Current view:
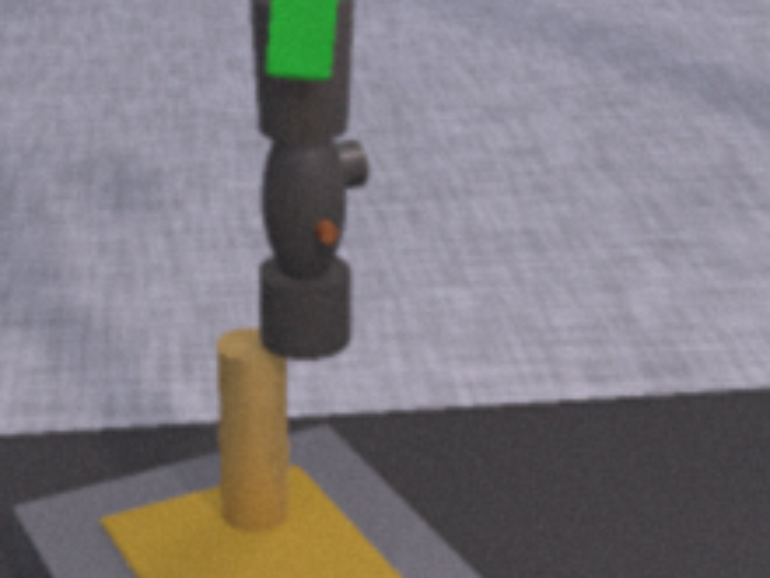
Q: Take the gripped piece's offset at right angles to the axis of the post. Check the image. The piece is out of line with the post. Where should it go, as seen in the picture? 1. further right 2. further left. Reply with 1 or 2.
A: 2
